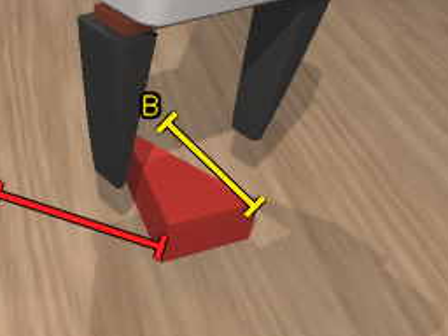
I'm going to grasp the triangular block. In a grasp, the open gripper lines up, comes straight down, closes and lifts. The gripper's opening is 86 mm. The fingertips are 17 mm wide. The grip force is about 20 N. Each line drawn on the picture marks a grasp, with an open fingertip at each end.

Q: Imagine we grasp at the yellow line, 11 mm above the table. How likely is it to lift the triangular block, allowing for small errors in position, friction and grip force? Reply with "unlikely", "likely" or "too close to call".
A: unlikely
